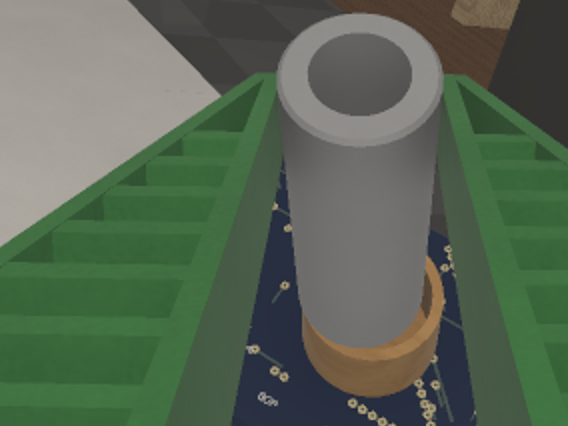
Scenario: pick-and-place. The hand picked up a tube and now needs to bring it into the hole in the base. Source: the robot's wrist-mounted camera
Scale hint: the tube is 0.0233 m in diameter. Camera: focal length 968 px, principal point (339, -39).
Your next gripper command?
Swing the tube's back end 4° away from the camera, pivoting on its tip. Shift the tube 2.4 mm right and 4.0 mm away from the camera. Then guide it straight in.
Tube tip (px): (360, 286)
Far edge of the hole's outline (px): (375, 239)
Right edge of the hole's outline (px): (432, 296)
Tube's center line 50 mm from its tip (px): (359, 133)
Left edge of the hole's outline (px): (312, 286)
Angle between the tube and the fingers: 56°
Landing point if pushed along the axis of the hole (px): (359, 309)
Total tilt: 5°
